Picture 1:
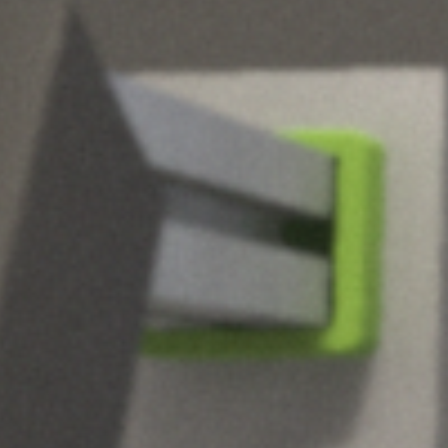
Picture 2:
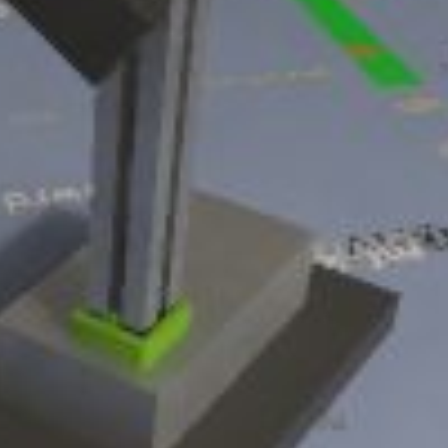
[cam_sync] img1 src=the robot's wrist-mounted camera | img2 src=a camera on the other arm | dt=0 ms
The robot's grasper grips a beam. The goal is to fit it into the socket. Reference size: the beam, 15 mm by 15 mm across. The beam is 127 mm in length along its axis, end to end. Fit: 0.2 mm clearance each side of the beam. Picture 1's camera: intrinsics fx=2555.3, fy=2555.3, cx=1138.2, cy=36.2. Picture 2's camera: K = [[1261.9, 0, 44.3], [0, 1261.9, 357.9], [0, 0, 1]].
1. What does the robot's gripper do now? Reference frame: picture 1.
It's lined up and straight, so guide it straight in.
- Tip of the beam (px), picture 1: [244, 240]
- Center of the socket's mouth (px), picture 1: [249, 243]
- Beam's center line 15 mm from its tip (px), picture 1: [179, 225]
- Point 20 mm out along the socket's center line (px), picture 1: [164, 222]
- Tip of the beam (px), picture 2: [132, 303]
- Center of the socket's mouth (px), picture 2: [131, 308]
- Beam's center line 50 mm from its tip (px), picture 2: [148, 97]
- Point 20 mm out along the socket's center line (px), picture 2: [137, 232]
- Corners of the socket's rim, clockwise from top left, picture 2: [83, 313], [121, 279], [179, 303], [143, 338]
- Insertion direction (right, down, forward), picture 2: [-0.01, 0.78, 0.63]
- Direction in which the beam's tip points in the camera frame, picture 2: [-0.02, 0.78, 0.63]
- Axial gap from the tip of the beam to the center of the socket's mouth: 1 mm
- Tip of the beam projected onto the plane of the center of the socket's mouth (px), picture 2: [132, 308]
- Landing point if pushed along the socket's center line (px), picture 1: [249, 242]
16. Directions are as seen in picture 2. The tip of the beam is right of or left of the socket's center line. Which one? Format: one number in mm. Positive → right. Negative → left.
0
